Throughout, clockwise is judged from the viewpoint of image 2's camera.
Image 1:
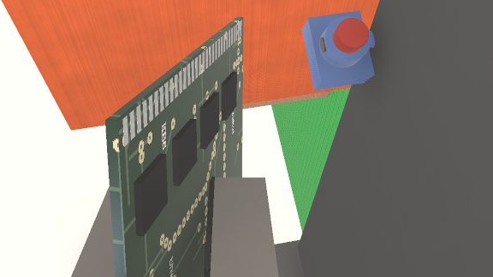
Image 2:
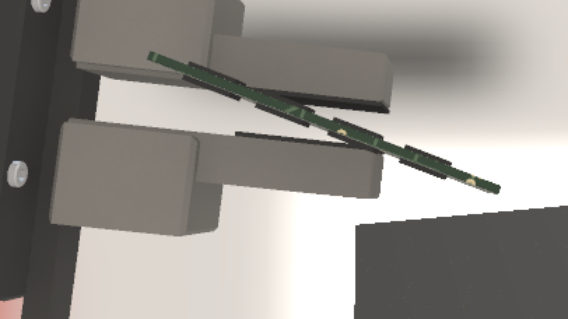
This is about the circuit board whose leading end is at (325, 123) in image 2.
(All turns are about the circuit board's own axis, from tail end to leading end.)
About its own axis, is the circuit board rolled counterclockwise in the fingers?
No
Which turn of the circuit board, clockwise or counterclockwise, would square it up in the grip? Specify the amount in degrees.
15° counterclockwise
